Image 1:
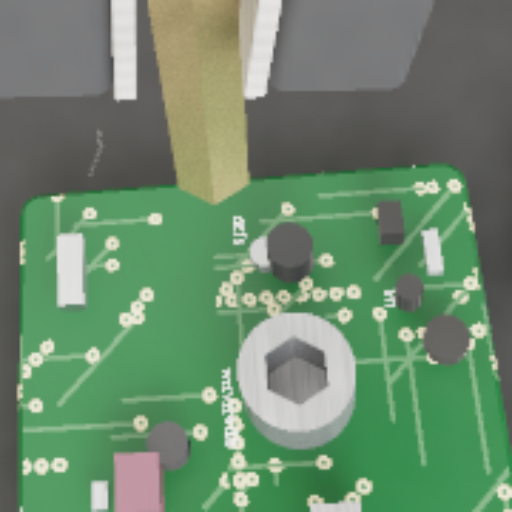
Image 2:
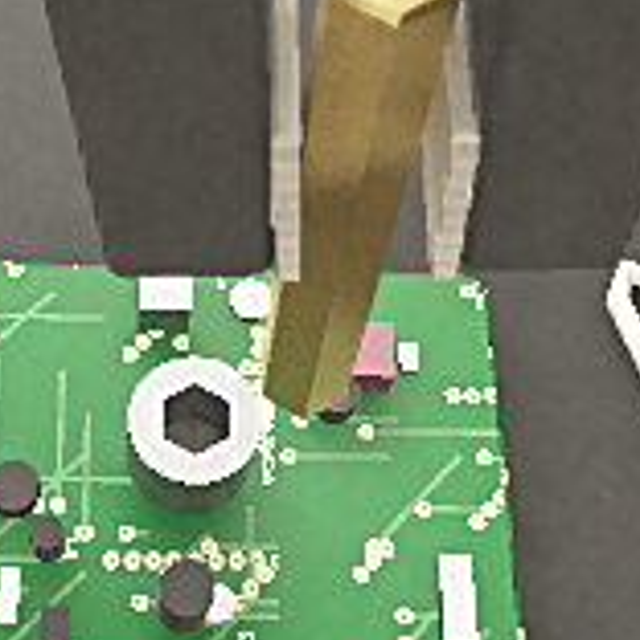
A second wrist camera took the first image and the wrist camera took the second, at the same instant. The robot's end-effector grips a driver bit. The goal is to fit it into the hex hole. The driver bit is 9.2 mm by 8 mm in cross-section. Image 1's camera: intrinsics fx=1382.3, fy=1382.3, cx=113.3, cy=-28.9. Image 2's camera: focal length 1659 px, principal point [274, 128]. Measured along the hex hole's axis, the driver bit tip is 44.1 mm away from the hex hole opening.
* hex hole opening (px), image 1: [296, 370]
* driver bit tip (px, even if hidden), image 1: [212, 169]
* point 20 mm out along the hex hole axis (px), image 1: [291, 330]
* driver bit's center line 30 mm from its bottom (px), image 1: [200, 51]
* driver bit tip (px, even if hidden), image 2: [302, 377]
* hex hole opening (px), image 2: [195, 418]
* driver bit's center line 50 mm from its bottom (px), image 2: [363, 103]
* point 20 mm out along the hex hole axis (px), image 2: [207, 354]
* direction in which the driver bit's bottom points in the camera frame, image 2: [-0.07, 0.51, 0.86]
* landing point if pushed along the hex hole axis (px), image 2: [256, 519]
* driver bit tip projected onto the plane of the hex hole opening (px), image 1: [237, 285]
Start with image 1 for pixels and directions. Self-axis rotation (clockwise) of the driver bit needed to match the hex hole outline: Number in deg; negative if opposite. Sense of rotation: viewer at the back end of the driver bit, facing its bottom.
-1
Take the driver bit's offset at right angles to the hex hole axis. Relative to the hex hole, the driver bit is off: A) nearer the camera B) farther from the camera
B
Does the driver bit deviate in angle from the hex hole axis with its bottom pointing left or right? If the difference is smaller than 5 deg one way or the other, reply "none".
none
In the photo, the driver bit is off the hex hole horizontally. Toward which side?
The left side
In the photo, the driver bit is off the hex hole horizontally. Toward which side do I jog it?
The right side
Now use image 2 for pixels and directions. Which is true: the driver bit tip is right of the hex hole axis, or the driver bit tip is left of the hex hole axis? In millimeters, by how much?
right, 10.0 mm
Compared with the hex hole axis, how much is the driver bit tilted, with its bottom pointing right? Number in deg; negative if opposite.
2
